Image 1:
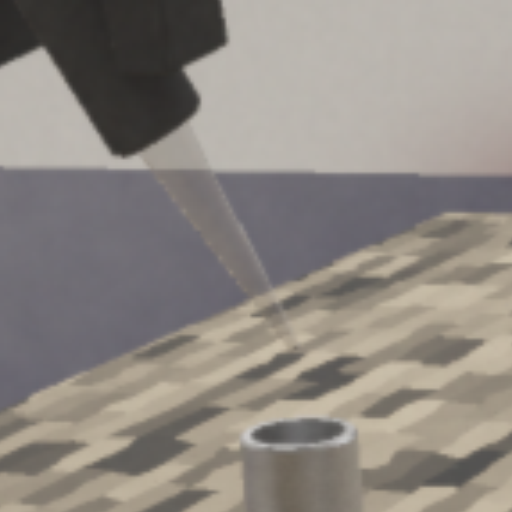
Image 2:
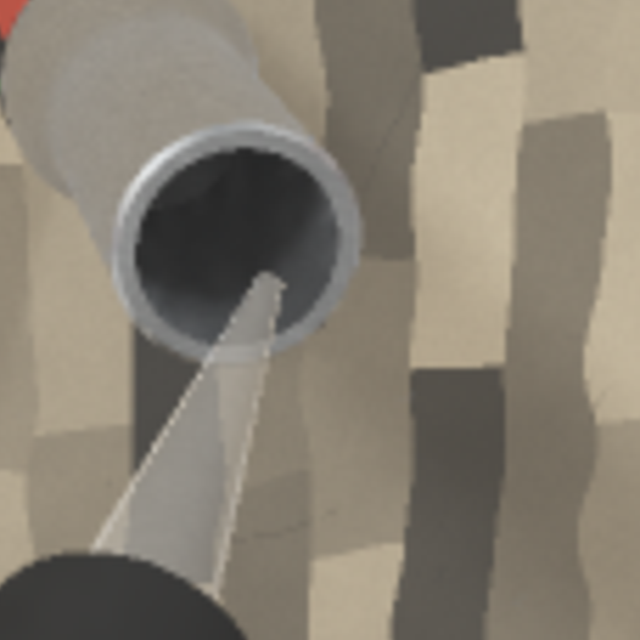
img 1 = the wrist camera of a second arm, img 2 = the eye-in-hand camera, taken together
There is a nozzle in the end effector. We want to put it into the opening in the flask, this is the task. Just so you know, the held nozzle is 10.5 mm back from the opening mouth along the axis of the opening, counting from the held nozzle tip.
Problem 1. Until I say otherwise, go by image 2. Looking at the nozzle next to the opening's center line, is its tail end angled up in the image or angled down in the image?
down
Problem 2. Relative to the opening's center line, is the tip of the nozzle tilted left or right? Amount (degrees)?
right, 21°
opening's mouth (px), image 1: [298, 432]
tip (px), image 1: [295, 347]
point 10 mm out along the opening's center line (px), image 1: [292, 354]
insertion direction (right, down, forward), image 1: [0.09, 0.97, 0.24]
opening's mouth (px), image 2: [237, 249]
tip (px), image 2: [269, 284]
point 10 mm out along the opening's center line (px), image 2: [269, 299]
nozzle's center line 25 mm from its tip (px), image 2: [157, 564]
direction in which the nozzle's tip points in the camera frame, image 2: [0.37, -0.60, 0.71]
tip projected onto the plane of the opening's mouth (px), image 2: [234, 232]
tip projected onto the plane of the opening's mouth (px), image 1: [301, 429]
